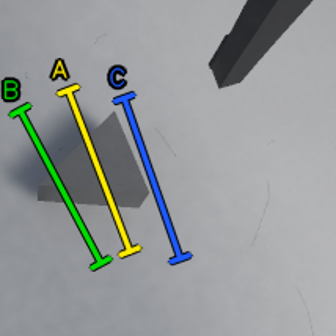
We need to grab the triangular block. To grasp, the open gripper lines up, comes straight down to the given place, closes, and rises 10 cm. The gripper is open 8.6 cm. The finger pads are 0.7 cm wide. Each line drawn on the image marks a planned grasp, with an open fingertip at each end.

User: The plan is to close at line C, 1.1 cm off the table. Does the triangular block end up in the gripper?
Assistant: No.
